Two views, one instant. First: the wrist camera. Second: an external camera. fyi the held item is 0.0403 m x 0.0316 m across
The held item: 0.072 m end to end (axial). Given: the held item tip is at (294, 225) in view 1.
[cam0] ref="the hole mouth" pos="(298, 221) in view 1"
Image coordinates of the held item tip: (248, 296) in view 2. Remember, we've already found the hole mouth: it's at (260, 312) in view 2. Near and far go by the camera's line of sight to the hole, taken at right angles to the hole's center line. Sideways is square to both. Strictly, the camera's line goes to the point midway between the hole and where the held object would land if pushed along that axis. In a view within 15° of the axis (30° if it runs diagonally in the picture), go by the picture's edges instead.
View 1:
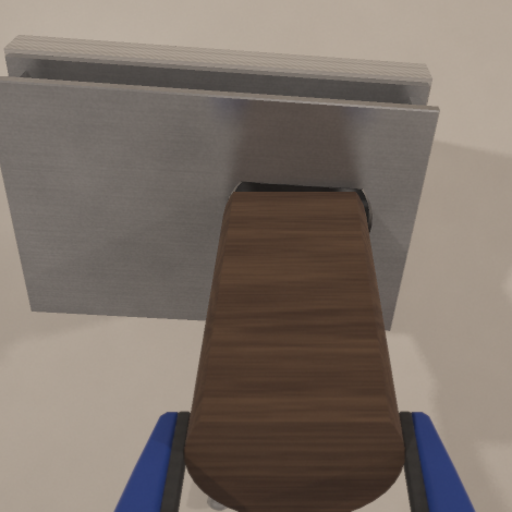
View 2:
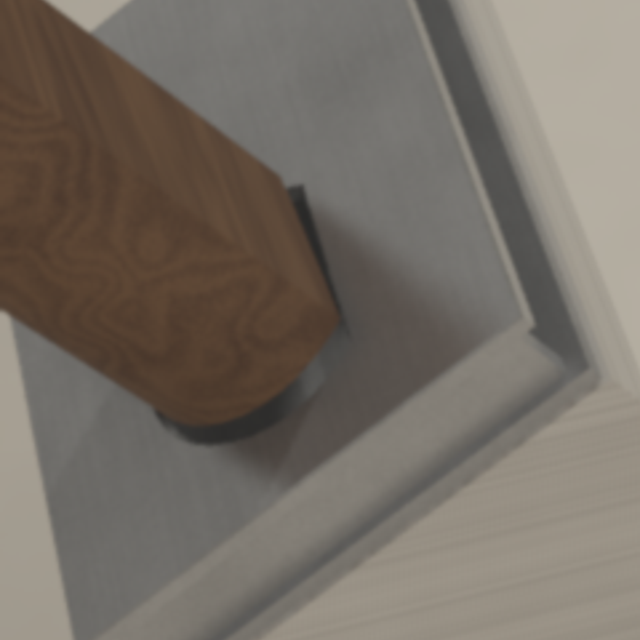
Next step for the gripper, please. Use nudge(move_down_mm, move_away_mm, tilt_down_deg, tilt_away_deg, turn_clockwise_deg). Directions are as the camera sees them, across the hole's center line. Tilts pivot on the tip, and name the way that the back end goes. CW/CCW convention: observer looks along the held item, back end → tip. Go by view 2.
nudge(0.8, -0.9, 0, 0, 4)

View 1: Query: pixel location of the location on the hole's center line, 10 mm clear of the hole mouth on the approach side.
(298, 243)

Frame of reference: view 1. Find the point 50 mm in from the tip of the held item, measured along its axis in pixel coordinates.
(294, 366)

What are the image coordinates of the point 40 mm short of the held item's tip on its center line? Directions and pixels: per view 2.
(45, 154)

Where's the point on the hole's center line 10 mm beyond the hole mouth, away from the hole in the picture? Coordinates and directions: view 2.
(212, 278)

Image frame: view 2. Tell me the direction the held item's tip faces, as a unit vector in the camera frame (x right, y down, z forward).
[0.50, 0.48, 0.72]

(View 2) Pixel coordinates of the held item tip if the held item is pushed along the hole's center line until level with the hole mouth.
(261, 305)

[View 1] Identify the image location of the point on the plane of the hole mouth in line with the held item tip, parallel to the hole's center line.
(294, 220)
